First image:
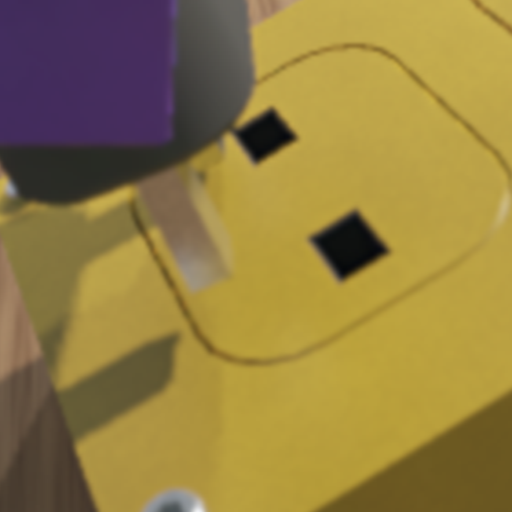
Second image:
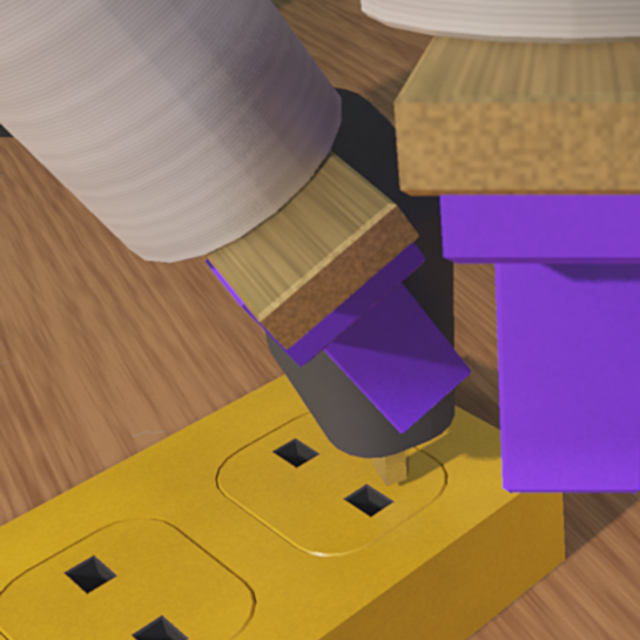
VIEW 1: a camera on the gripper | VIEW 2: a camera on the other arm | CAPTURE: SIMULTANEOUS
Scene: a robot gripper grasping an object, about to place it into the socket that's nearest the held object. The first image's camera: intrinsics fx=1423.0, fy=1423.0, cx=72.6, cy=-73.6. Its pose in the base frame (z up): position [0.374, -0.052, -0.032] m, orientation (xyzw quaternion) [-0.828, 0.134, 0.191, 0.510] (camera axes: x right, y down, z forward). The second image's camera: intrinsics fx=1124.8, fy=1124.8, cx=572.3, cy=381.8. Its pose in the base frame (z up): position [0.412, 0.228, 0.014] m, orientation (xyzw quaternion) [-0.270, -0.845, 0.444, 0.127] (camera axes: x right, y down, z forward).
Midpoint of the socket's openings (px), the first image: (303, 186)
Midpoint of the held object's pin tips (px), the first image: (211, 208)
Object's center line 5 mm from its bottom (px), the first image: (190, 167)
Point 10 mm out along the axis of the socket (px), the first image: (263, 112)
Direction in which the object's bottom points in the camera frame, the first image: [0.45, 0.86, 0.26]
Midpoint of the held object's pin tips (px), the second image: (364, 437)
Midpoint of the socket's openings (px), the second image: (331, 475)
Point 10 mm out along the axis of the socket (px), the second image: (323, 434)
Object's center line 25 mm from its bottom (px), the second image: (355, 338)
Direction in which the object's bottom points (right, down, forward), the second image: [-0.06, 0.73, 0.68]
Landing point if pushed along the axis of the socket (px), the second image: (366, 452)
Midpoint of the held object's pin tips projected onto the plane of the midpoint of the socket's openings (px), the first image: (227, 234)
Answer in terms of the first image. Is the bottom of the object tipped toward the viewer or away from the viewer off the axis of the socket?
Toward
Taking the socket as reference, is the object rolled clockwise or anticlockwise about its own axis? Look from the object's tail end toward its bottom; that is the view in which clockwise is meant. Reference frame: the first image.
Clockwise
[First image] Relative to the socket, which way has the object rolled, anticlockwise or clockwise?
Clockwise
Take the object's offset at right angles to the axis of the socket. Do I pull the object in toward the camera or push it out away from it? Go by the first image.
Push it out away from the camera, 1.0 mm.
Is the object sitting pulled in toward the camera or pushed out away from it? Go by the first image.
Pulled in toward the camera, 1.0 mm.
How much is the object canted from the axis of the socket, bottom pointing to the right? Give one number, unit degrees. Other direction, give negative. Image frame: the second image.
-3
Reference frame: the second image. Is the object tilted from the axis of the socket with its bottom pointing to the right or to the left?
Left
